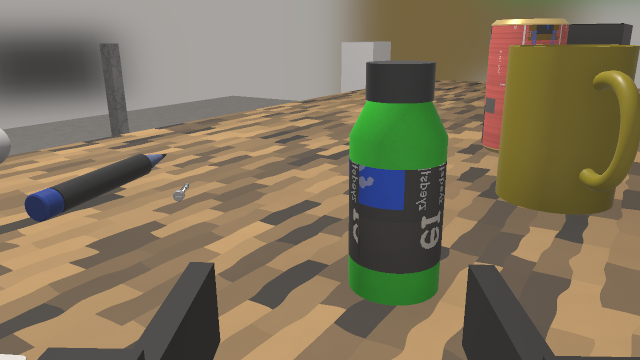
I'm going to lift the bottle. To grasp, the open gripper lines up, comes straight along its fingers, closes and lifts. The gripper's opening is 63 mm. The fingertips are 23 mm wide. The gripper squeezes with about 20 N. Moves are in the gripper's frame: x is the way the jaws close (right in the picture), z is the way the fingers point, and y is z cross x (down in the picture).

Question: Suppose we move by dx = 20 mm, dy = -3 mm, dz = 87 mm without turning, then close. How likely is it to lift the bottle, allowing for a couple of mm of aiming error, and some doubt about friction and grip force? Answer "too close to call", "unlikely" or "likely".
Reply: too close to call

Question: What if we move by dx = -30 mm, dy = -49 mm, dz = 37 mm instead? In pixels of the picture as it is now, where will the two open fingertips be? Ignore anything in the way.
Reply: [137, 95] and [343, 94]

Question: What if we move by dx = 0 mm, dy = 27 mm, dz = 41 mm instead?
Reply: [251, 308] and [429, 310]

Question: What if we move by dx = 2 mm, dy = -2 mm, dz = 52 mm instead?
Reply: [256, 221] and [433, 222]

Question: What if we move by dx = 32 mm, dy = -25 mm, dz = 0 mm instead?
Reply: [342, 210] and [608, 211]

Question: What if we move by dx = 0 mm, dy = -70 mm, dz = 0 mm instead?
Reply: [195, 15] and [488, 12]

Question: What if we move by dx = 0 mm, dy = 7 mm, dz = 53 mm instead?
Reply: [254, 243] and [426, 244]
